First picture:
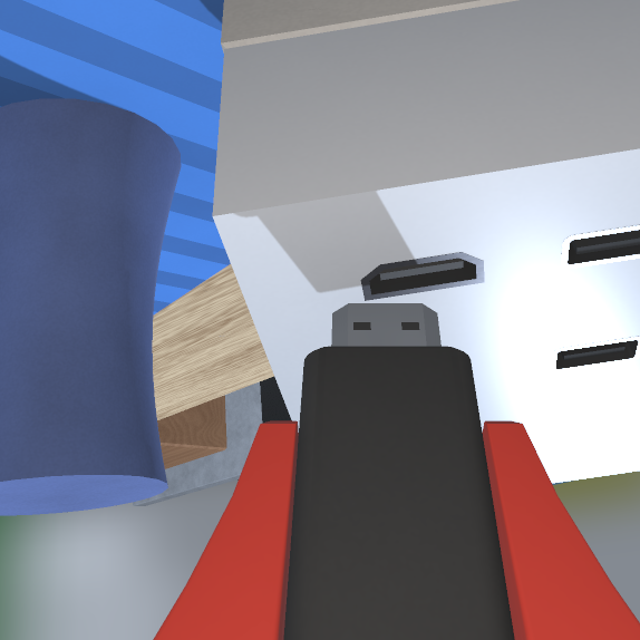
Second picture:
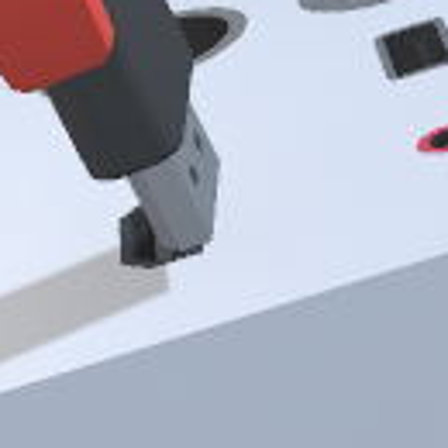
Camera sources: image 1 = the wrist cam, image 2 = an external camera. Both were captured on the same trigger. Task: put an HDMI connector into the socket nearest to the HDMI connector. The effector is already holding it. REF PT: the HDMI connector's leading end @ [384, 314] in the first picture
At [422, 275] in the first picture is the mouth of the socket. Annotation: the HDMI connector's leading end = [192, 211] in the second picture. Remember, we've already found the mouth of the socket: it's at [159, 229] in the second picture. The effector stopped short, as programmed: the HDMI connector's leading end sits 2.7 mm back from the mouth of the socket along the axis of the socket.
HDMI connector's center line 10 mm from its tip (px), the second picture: [140, 109]
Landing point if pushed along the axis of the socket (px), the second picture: [202, 241]
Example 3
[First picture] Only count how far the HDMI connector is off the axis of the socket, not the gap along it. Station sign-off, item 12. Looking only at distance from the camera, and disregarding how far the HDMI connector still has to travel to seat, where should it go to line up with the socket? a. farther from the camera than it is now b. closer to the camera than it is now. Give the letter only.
b
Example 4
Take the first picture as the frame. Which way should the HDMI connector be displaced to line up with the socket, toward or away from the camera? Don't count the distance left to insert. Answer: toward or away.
toward
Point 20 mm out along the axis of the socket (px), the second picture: [83, 10]
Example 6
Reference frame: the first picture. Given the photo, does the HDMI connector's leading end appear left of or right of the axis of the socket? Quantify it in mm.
5.8 mm left
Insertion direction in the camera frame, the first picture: [-0.09, -0.70, 0.71]
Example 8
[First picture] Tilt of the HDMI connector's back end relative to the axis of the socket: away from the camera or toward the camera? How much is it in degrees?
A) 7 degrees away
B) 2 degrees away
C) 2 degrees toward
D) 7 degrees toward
D
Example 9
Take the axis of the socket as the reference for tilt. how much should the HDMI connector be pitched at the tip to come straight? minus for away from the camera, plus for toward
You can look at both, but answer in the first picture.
+7°
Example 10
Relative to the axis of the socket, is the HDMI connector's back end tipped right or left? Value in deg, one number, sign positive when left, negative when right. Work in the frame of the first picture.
4
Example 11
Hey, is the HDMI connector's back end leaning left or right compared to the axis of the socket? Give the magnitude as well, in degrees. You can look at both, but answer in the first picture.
4 degrees left
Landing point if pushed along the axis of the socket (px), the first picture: [382, 298]
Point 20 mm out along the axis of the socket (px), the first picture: [449, 408]
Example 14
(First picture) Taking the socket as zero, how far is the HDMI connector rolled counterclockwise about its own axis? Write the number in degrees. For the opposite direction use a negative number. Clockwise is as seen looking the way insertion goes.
-8
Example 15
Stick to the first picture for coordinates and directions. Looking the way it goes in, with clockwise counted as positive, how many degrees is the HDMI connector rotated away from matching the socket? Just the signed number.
+8
